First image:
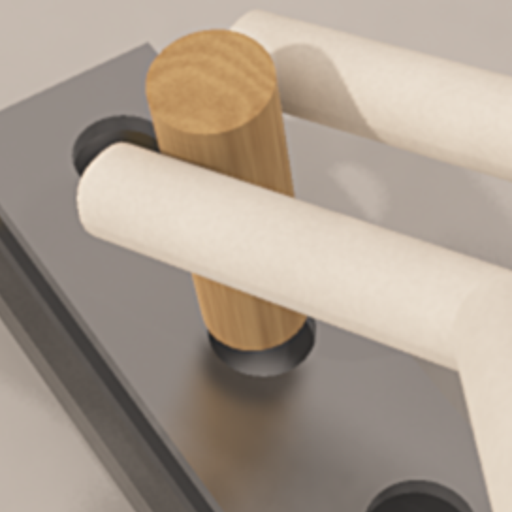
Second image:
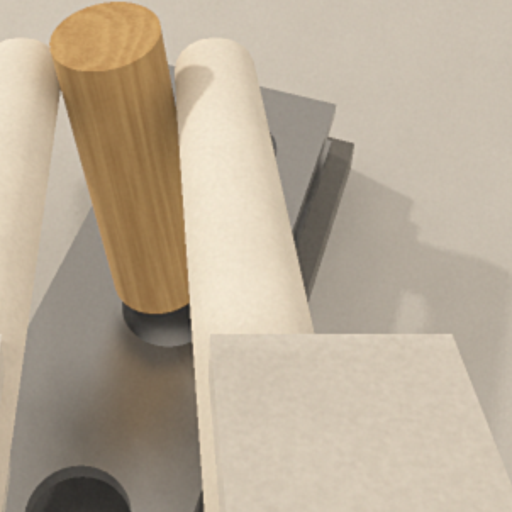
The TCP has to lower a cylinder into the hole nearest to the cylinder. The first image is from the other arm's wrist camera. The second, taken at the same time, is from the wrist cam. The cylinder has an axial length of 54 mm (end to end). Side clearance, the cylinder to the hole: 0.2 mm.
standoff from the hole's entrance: 8.4 mm
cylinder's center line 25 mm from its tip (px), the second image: [137, 176]
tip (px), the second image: [160, 275]
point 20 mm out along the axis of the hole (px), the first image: [266, 253]
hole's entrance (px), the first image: [262, 329]
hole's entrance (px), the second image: [168, 305]
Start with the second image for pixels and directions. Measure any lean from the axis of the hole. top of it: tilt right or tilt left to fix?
right
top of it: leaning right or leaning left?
left
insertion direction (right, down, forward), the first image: [-0.02, 0.56, 0.83]
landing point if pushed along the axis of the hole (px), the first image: [253, 333]
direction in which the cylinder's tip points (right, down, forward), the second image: [0.16, 0.77, 0.62]
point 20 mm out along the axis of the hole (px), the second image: [166, 237]
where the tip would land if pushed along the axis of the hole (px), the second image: [161, 302]
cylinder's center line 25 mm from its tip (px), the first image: [236, 210]
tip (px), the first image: [255, 302]
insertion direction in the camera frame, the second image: [0.03, 0.73, 0.68]
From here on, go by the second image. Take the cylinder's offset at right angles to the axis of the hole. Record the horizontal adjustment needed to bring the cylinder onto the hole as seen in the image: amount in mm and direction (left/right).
1.3 mm right
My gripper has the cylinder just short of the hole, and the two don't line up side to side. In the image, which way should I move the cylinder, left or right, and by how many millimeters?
Right, 1.3 mm
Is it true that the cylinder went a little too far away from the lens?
Yes
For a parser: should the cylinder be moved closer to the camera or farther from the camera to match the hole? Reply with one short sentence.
It should be moved closer to the camera.
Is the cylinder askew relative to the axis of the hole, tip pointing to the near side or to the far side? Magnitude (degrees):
4° to the near side
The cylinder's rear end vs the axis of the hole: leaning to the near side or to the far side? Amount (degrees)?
4° to the far side
